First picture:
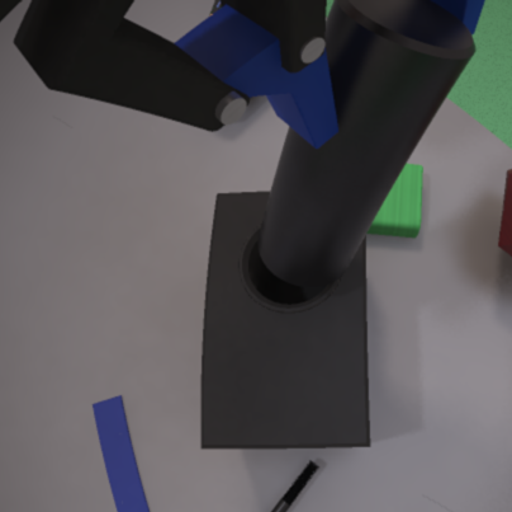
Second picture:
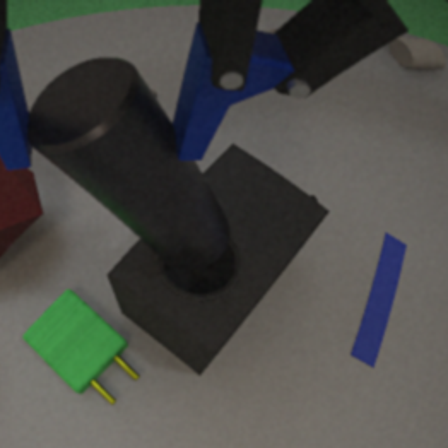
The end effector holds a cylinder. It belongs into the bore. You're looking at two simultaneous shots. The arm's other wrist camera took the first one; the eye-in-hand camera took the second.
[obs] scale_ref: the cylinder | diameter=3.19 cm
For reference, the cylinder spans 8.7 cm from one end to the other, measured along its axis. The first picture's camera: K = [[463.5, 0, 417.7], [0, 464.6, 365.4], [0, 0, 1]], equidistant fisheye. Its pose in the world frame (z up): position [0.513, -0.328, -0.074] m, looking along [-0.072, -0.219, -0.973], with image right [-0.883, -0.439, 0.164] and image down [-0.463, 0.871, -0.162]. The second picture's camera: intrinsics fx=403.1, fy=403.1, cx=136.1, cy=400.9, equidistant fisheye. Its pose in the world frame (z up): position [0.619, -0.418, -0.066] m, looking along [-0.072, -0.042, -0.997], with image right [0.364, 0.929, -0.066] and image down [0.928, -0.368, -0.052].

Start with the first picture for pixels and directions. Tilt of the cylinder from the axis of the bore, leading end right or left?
Left
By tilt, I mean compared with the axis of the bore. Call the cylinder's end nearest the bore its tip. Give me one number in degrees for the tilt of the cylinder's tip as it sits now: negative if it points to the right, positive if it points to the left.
+19°
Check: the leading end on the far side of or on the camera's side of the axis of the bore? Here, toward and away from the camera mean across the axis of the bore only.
Camera's side
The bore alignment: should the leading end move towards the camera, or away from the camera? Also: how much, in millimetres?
Away, 3 mm
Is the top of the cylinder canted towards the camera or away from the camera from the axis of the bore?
Away
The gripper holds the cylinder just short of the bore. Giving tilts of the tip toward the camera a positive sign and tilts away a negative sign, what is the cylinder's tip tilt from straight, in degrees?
+10°
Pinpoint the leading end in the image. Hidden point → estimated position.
(304, 249)
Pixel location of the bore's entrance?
(290, 260)
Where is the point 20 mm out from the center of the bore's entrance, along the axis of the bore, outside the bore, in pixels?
(285, 236)
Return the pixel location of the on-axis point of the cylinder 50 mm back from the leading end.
(351, 136)
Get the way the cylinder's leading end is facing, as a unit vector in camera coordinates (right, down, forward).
[-0.42, 0.39, 0.82]
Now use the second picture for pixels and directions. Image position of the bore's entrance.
(199, 258)
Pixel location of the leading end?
(193, 236)
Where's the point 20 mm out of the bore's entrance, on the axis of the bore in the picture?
(203, 238)
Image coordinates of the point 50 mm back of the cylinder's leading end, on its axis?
(142, 172)
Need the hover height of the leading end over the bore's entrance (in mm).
13 mm
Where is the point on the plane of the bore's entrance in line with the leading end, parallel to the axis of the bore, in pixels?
(191, 248)
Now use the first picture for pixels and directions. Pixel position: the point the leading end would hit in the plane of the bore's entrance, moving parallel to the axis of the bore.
(306, 263)
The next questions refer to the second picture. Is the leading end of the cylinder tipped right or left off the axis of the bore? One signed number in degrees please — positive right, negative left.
+21
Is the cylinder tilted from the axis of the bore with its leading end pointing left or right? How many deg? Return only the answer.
Right, 21°
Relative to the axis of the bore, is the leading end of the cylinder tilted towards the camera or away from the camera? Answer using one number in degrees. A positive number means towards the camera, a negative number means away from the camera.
-5
